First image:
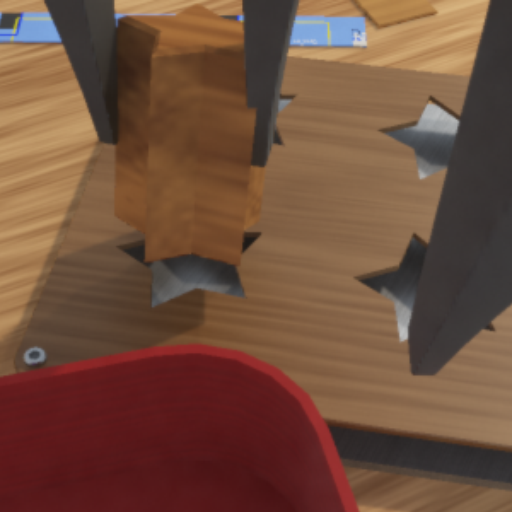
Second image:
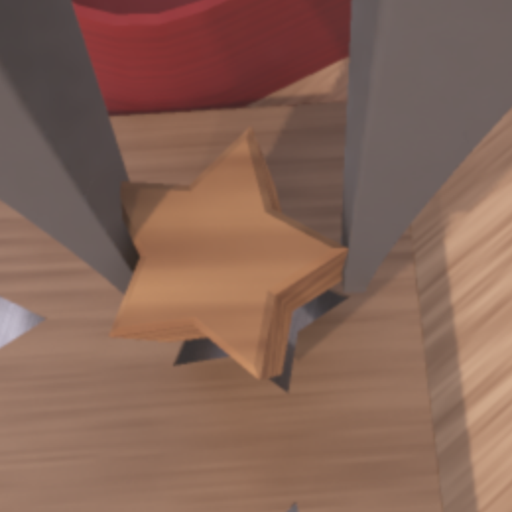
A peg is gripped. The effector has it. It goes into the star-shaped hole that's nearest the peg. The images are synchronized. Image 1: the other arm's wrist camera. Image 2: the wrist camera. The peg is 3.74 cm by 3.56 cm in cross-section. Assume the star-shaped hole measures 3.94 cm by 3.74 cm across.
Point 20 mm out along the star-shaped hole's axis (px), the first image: (188, 198)
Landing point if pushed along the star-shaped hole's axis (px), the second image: (251, 296)

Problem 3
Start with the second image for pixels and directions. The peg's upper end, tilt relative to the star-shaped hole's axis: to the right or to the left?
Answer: Left

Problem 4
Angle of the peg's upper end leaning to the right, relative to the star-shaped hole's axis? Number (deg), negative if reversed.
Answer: -5

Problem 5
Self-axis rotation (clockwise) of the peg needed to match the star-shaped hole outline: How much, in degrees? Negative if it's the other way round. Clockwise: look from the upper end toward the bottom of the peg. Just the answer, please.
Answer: -2

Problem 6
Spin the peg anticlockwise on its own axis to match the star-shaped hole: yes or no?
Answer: Yes
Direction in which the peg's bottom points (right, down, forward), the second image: [0.03, 0.04, 1.00]

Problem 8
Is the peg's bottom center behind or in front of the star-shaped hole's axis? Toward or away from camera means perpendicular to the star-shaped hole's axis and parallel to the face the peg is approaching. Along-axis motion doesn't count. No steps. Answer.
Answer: Behind
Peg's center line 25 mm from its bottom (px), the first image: (194, 142)
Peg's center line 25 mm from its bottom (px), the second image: (234, 270)
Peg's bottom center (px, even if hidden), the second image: (248, 281)
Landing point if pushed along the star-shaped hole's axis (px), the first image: (190, 260)
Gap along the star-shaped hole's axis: 9.4 mm
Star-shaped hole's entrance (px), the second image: (251, 303)
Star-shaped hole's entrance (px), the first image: (192, 256)
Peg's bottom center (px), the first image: (188, 234)

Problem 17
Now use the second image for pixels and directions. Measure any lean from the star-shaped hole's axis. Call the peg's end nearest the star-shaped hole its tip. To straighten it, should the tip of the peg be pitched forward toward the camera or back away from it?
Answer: The tip should be pitched forward toward the camera.

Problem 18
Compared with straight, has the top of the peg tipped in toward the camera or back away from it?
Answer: It has tipped 14 degrees in toward the camera.
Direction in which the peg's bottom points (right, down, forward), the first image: [-0.11, 0.77, 0.63]
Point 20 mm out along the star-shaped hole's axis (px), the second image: (245, 270)
